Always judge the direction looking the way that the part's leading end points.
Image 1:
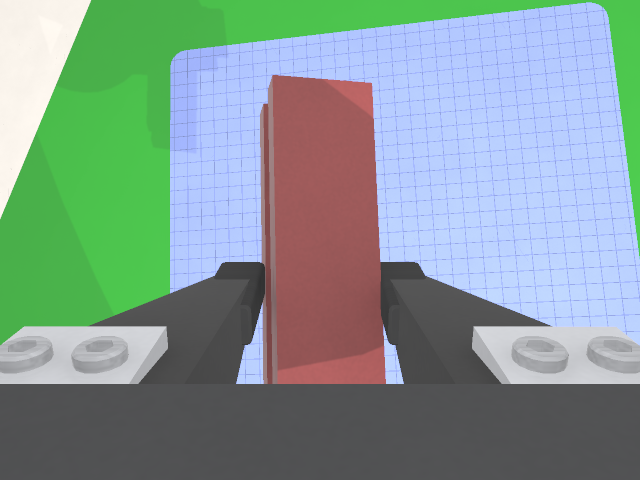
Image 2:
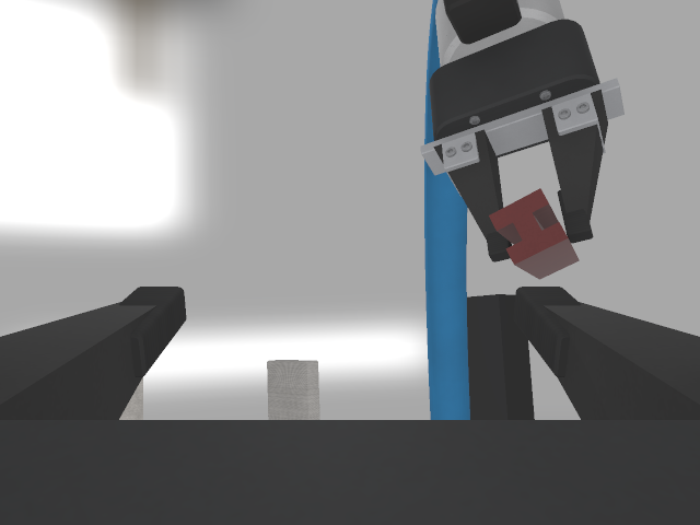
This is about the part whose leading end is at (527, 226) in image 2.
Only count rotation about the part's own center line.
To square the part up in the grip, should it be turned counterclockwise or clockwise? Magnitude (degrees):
Counterclockwise, 13°
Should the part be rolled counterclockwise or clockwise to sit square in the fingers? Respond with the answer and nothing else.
Counterclockwise
